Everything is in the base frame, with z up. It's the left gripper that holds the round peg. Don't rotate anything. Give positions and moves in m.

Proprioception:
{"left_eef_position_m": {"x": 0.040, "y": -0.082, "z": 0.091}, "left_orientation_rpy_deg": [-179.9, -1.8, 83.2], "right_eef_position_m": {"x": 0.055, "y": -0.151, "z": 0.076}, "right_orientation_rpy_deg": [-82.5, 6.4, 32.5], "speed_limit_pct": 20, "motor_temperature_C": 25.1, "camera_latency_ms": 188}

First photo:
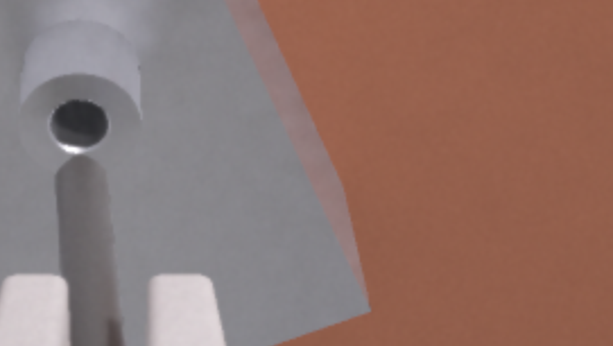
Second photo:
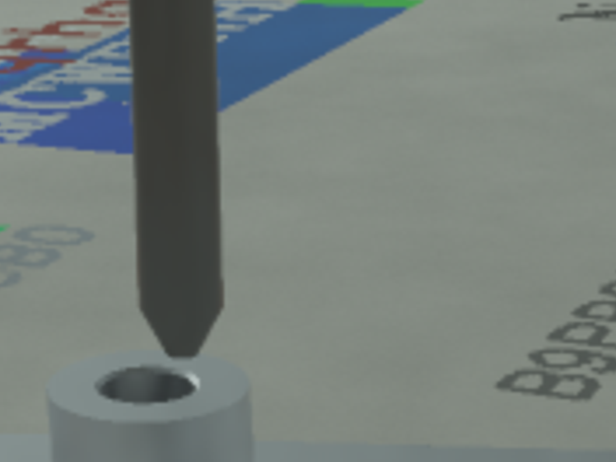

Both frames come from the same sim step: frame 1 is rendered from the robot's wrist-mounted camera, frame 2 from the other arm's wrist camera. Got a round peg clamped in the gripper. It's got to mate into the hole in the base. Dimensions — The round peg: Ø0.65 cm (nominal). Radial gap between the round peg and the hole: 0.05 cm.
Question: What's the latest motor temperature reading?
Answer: 25.1 C
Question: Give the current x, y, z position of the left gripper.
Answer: {"x": 0.040, "y": -0.082, "z": 0.091}
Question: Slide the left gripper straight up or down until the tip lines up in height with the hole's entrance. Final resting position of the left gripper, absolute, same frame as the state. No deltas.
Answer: {"x": 0.040, "y": -0.082, "z": 0.088}
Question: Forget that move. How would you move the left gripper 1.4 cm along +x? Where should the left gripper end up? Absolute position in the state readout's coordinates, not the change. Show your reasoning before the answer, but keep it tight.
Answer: Now at {"x": 0.040, "y": -0.082, "z": 0.091}
Move by {"x": 0.014, "y": 0.000, "z": 0.000}
x: 0.040 + 0.014 = 0.054
y: -0.082 + 0.000 = -0.082
z: 0.091 + 0.000 = 0.091
Final answer: {"x": 0.054, "y": -0.082, "z": 0.091}
